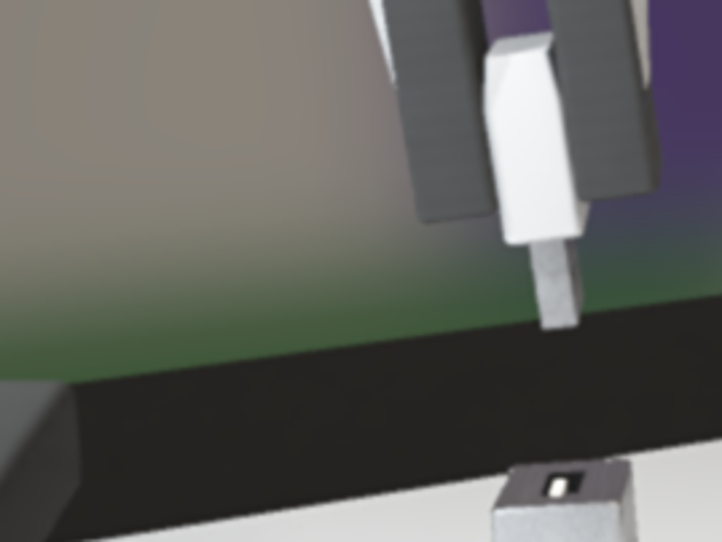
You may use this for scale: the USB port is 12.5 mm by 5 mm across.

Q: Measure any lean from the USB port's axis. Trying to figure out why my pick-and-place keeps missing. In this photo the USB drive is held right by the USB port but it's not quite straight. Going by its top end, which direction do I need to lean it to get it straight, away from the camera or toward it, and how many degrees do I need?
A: Away from the camera, 7°

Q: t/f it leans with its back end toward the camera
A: true

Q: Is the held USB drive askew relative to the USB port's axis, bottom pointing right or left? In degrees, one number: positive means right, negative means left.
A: 4

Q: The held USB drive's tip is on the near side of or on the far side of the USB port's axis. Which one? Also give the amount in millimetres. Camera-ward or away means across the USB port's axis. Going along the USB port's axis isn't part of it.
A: near side, 1.6 mm

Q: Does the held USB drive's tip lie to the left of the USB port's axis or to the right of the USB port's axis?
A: right

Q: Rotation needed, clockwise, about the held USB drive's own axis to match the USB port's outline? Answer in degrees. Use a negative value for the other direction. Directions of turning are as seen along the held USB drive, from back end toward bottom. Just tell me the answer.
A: 0
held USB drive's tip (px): [563, 313]
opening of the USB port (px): [563, 483]
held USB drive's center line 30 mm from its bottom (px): [528, 88]
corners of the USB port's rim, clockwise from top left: [549, 472], [586, 470], [578, 493], [539, 496]
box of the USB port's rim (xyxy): [539, 470, 586, 496]
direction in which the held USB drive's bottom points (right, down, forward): [0.14, 0.97, 0.21]
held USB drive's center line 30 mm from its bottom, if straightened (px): [544, 82]
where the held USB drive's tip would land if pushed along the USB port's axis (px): [577, 484]
